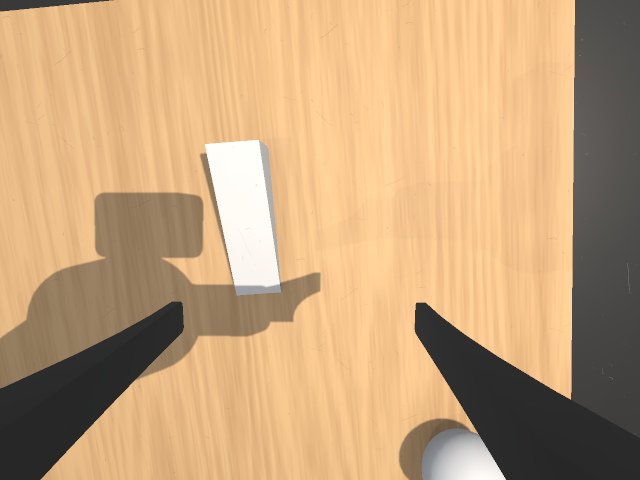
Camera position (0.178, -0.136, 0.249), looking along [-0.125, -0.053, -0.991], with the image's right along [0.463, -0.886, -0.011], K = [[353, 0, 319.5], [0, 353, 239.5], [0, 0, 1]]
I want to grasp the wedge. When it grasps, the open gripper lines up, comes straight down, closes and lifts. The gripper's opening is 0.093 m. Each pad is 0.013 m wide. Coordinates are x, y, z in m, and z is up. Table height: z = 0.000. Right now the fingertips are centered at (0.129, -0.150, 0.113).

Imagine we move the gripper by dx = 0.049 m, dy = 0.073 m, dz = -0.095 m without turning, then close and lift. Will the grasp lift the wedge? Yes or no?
Yes

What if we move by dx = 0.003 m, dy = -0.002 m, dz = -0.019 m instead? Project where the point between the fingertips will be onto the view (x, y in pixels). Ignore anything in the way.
(307, 298)

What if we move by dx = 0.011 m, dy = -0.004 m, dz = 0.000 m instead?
(320, 297)
